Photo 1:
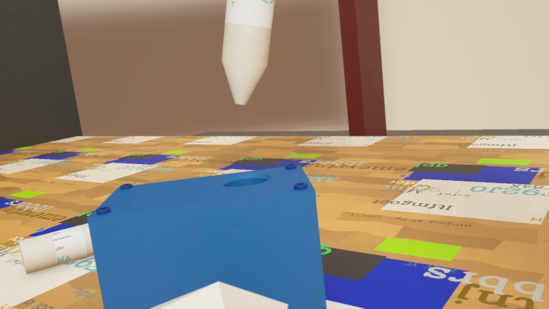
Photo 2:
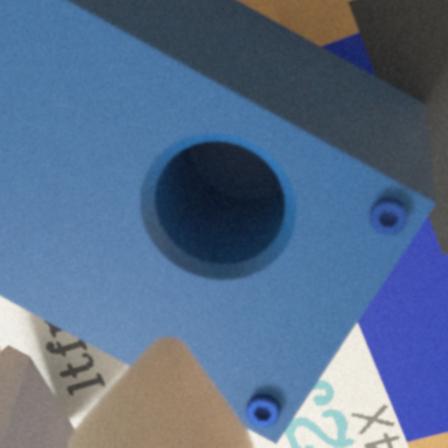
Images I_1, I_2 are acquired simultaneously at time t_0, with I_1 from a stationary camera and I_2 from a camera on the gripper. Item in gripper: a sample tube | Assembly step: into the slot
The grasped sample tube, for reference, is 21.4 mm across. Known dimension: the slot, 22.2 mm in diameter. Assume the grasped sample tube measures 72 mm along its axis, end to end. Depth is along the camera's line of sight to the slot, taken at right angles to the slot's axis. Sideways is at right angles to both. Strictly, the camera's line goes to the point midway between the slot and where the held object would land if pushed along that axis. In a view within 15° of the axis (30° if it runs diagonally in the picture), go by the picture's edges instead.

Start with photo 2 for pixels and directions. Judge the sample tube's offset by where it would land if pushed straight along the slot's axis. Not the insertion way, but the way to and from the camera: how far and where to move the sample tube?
4.6 mm closer to the camera
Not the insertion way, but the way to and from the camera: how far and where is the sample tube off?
4.6 mm too far from the camera
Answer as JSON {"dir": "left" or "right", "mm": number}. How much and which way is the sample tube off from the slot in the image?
{"dir": "right", "mm": 2.0}
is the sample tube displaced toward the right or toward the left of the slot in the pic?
toward the right
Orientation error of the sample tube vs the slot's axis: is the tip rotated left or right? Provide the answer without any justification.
left
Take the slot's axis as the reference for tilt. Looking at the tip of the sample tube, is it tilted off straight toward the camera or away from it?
Toward
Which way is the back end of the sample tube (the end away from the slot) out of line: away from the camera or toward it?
Away from the camera
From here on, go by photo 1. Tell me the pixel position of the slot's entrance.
(244, 179)
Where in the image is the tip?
(240, 103)
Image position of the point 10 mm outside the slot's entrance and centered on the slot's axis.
(242, 160)
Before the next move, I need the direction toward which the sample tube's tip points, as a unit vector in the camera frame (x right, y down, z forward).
[-0.12, 0.97, 0.21]
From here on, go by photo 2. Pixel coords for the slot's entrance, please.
(217, 208)
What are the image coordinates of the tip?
(168, 353)
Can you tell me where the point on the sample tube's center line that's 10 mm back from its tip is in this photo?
(165, 405)
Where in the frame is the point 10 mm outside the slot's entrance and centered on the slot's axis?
(206, 232)
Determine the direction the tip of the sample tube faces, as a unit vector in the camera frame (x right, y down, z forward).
[-0.03, -0.46, 0.89]
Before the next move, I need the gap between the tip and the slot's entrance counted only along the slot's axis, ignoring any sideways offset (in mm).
37.9 mm
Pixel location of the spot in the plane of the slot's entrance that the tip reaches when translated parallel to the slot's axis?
(218, 236)
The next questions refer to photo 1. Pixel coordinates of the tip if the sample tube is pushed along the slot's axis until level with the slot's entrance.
(249, 181)
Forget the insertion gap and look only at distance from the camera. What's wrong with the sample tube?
Too close to the camera.
